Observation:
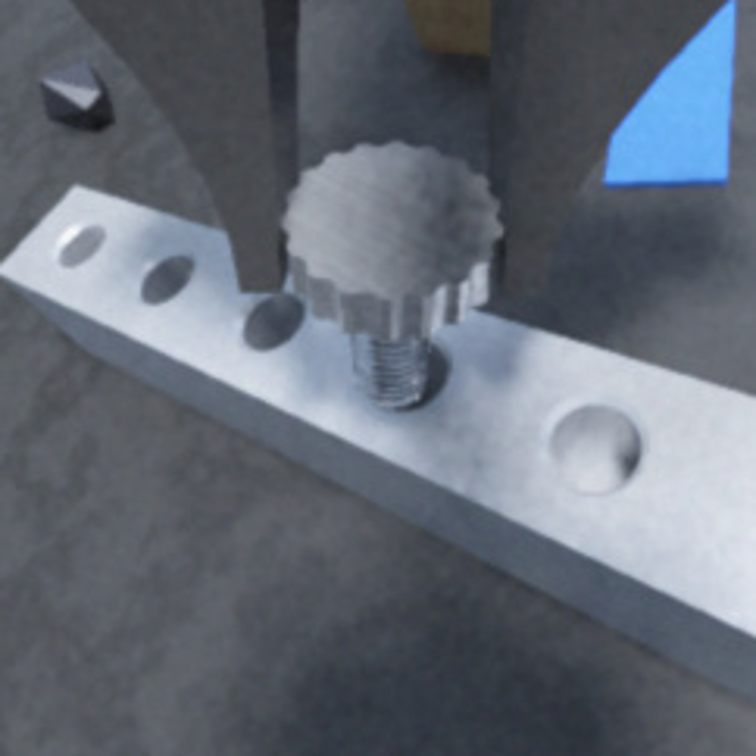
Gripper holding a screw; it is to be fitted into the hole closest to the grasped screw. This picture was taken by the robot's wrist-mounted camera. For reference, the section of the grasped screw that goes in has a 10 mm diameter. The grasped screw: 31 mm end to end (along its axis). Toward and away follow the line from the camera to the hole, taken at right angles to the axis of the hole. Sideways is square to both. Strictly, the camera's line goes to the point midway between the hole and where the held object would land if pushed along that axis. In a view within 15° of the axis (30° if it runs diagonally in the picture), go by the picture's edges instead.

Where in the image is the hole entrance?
(407, 371)

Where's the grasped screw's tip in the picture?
(390, 377)

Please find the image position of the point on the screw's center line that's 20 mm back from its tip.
(391, 279)

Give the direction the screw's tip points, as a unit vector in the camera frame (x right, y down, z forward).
[-0.01, 0.74, 0.67]

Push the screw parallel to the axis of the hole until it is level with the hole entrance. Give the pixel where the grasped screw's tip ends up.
(408, 402)

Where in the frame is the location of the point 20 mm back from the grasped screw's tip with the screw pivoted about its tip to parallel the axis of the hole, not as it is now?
(328, 291)

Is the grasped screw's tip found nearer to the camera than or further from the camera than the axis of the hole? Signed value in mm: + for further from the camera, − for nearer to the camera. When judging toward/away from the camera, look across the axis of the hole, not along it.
-4.4

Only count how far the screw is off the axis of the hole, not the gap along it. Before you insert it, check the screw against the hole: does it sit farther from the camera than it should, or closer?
Closer

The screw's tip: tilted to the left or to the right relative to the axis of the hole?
Left

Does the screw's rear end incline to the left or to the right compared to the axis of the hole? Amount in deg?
20° right
